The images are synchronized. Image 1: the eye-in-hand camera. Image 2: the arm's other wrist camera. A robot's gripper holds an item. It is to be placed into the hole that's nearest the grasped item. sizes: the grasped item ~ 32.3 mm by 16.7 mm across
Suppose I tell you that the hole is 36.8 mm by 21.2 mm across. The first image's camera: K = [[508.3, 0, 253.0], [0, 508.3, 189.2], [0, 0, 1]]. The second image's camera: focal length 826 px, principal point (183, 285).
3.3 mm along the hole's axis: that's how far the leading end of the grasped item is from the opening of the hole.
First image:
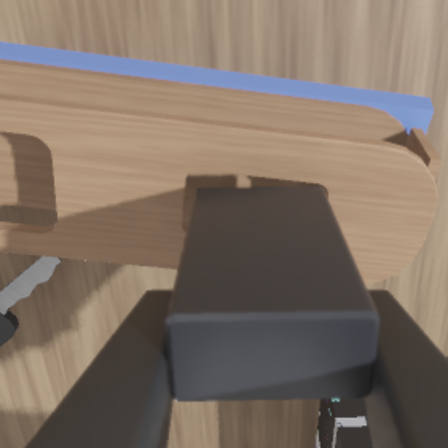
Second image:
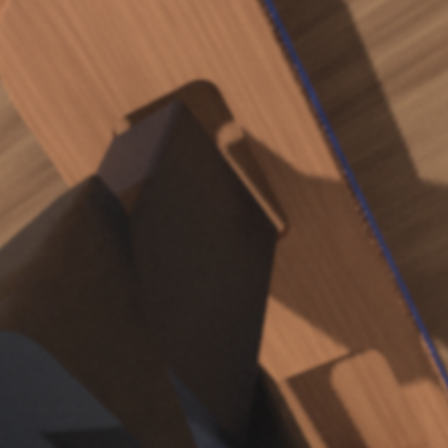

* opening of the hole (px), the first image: (253, 211)
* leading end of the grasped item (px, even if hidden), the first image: (259, 216)
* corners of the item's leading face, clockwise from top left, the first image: (198, 189), (321, 188), (318, 242), (200, 243)
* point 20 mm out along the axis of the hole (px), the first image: (253, 261)
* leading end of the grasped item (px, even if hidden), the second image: (197, 185)
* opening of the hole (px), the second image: (204, 181)
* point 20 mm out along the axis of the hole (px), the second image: (206, 235)
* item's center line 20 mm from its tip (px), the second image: (177, 250)
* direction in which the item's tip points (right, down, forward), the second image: [0.18, -0.62, 0.76]
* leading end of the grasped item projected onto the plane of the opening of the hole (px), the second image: (196, 177)
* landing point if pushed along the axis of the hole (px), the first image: (259, 209)
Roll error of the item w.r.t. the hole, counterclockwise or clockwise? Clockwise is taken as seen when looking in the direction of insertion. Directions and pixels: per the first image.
counterclockwise
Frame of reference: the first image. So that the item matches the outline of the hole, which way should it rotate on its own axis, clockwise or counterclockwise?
clockwise
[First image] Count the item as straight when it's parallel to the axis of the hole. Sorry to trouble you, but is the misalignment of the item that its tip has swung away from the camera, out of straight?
Yes
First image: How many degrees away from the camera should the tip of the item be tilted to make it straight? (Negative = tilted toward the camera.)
-11.4°
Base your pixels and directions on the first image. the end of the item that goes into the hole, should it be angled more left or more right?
right
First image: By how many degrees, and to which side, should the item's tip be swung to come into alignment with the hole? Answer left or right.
1.6 degrees, right
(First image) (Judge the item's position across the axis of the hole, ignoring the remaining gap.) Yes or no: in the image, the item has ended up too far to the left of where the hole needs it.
No
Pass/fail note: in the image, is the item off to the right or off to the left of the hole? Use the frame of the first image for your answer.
Off to the right
